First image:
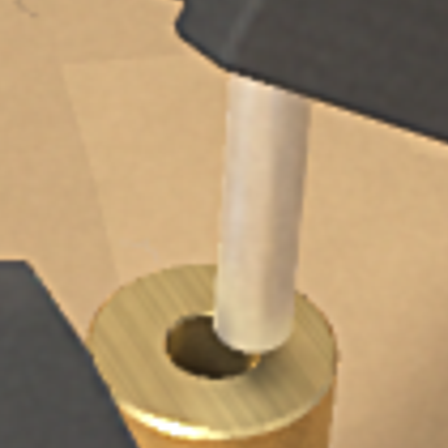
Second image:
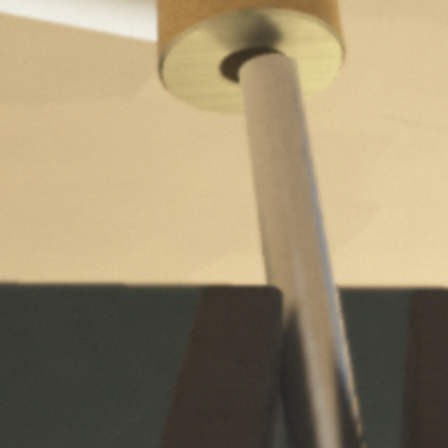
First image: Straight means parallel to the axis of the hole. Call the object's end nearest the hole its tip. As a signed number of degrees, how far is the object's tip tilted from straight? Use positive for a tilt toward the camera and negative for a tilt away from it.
-2.8°

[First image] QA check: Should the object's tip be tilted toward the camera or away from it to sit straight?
The tip should be tilted 2.8° toward the camera.

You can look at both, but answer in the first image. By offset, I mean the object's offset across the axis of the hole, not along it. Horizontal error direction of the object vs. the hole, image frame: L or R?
R

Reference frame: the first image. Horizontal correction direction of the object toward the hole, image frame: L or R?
L

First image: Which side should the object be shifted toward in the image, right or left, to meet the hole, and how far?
Left, 3 mm
